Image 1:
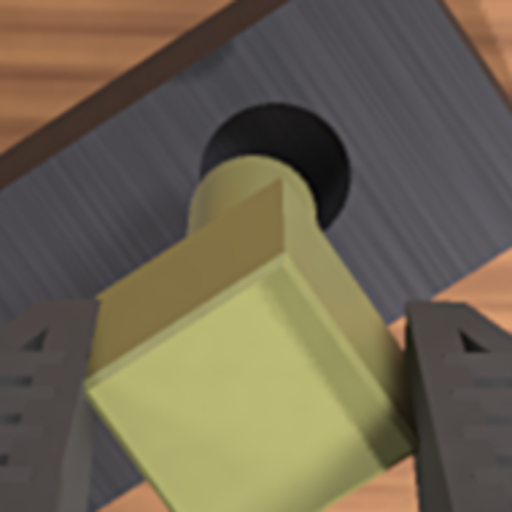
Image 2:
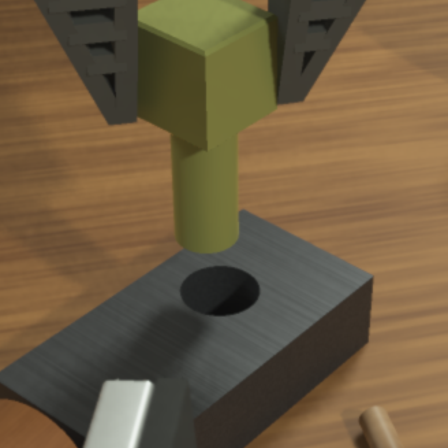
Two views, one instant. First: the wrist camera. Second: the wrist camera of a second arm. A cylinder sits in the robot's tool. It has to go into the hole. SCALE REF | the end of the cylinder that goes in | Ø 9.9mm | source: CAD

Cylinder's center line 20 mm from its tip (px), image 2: [203, 122]
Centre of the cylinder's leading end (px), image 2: [206, 233]
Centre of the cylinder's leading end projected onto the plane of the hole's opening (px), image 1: [252, 172]
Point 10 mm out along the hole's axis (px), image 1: [276, 215]
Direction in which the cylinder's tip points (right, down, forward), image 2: [-0.08, 0.76, 0.65]
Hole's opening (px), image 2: [220, 290]
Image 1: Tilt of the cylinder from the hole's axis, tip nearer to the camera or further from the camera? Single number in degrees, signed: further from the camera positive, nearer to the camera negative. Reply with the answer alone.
0
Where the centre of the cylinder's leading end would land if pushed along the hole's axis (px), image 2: [208, 291]
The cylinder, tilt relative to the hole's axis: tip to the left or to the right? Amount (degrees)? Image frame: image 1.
0°
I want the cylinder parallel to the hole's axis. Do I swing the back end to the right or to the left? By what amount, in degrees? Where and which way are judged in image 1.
0°
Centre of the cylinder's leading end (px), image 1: [252, 217]
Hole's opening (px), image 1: [275, 176]
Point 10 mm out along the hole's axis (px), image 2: [219, 240]
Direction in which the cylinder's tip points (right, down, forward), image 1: [-0.01, -0.17, 0.99]
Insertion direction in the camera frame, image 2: [-0.08, 0.76, 0.65]
